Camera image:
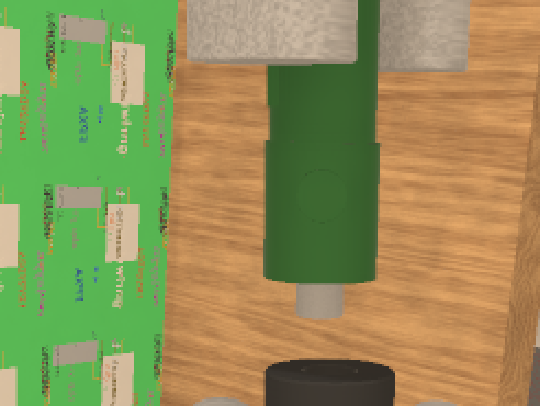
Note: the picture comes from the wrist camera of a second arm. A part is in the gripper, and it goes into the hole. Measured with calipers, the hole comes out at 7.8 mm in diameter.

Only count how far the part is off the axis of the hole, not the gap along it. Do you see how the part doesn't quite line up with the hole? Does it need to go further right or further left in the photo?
It needs to go further right.
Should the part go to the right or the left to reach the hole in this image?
The right
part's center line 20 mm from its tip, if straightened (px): (321, 171)
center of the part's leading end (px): (319, 315)
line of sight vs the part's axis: 81 degrees
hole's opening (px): (330, 369)
